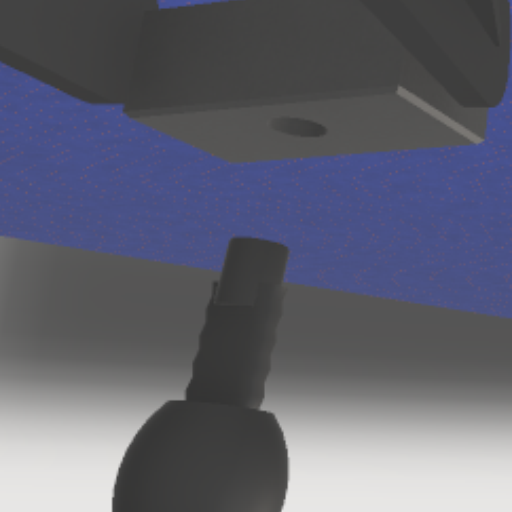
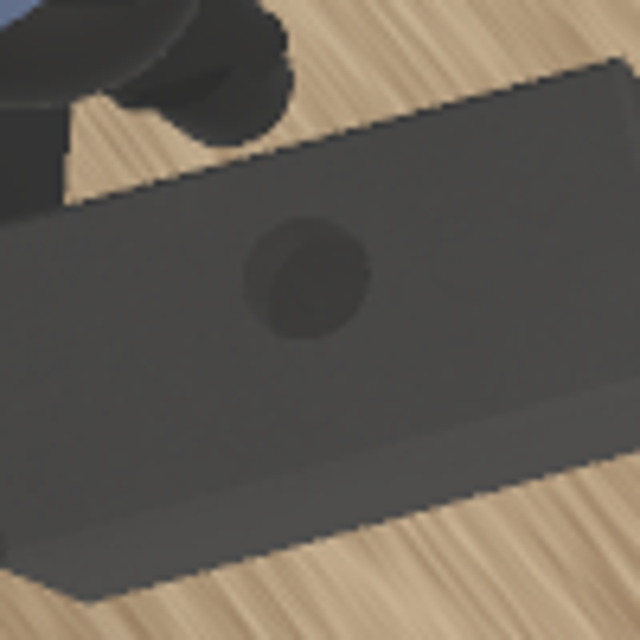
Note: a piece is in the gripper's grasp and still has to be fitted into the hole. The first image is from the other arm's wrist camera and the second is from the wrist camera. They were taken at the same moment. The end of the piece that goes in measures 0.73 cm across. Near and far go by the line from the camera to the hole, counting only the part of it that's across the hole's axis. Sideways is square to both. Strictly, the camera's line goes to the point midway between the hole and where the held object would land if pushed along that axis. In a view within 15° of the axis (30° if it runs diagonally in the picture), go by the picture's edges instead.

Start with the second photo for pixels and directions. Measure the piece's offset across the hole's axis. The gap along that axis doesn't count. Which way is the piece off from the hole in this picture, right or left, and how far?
Right, 0.6 mm

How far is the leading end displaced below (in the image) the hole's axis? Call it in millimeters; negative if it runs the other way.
-6.6

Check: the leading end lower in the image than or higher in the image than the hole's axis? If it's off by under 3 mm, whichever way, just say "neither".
higher

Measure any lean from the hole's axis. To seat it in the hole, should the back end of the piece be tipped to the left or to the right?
right
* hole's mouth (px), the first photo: (297, 127)
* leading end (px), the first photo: (260, 244)
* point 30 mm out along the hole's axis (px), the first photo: (262, 342)
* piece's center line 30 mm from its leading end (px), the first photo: (203, 484)
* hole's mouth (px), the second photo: (305, 278)
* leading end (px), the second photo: (232, 88)
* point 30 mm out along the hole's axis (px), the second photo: (144, 145)
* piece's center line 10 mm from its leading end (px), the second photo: (164, 35)
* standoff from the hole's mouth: 18.5 mm
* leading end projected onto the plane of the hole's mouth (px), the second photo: (324, 174)
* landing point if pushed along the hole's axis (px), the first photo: (282, 110)

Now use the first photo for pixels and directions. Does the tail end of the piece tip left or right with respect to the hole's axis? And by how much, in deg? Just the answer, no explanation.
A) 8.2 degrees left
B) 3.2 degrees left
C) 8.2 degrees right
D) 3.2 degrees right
B

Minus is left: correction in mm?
2.2 mm

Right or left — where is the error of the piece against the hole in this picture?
Left
